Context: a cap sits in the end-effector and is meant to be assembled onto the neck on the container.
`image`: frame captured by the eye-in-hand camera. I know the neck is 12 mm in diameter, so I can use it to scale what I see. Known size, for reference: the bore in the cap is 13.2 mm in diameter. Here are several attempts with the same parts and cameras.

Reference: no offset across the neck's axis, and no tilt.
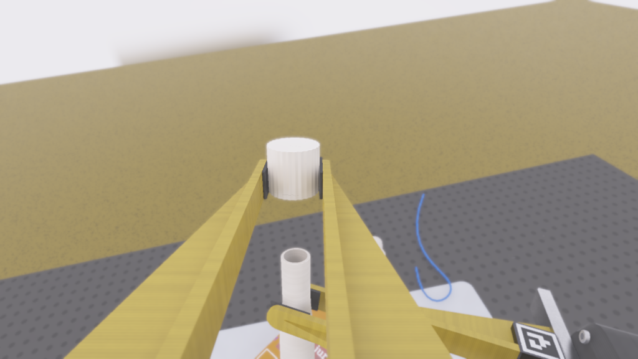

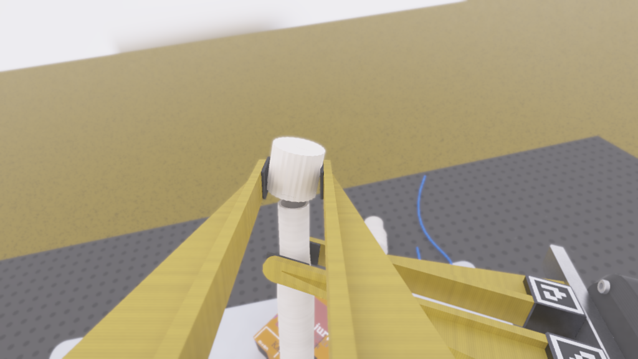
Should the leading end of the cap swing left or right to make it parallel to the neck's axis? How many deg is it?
Right, 11 degrees

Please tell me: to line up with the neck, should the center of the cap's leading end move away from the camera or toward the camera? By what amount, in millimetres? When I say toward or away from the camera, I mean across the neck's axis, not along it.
Toward, 1.5 mm

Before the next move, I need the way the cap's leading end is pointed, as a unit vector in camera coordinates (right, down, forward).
[-0.19, 0.90, 0.38]
